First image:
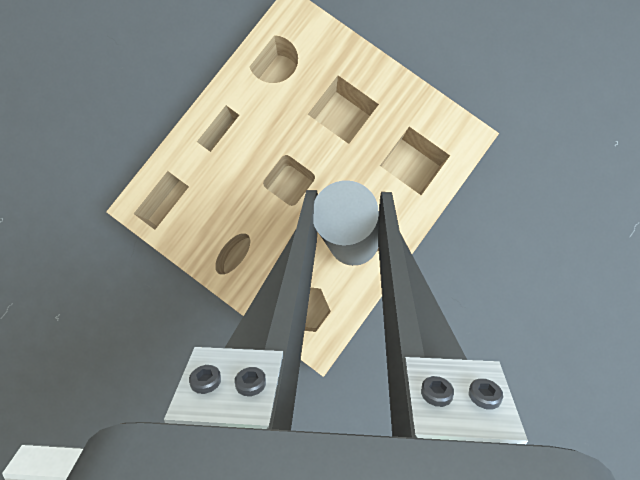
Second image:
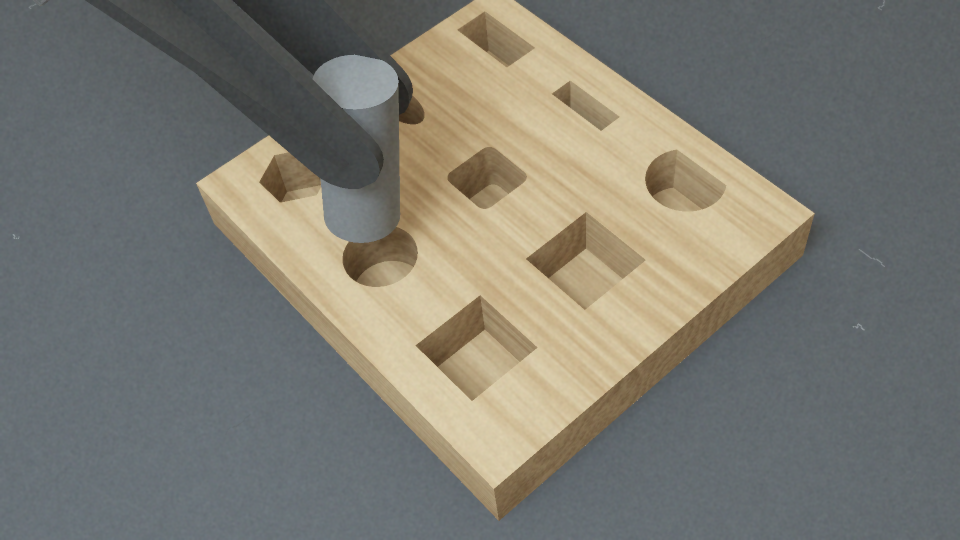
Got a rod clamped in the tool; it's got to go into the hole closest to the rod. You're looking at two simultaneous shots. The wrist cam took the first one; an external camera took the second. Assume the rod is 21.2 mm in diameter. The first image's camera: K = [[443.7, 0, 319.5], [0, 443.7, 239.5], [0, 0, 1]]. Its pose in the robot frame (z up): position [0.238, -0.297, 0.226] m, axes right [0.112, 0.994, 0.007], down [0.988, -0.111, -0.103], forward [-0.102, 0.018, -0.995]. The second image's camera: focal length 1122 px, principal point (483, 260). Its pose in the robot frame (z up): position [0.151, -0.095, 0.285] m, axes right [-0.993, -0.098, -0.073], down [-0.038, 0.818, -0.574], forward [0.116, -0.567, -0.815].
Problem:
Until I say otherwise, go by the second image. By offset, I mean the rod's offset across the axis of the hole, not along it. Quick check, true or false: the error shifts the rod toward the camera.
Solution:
False
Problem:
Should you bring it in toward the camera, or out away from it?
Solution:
In toward the camera
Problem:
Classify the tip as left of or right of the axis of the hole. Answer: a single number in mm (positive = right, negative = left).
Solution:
-2.0
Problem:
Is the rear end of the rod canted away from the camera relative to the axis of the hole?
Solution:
yes
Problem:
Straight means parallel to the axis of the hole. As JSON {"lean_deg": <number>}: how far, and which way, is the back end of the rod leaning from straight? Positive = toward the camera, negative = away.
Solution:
{"lean_deg": -5}
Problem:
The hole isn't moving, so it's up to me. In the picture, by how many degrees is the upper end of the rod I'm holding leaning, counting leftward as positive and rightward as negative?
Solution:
-8°
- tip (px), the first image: (353, 240)
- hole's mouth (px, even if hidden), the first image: (361, 233)
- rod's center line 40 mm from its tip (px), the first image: (346, 217)
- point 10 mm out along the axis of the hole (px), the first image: (363, 230)
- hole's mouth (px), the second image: (380, 255)
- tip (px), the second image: (362, 214)
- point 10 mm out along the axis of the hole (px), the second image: (374, 234)
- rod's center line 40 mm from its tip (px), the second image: (356, 103)
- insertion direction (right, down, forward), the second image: [0.07, 0.57, 0.82]
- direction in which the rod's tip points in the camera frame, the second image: [-0.05, 0.67, 0.74]
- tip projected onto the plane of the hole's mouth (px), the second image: (368, 240)
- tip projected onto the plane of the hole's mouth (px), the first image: (351, 243)
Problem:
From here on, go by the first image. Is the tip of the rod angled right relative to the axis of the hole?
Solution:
yes
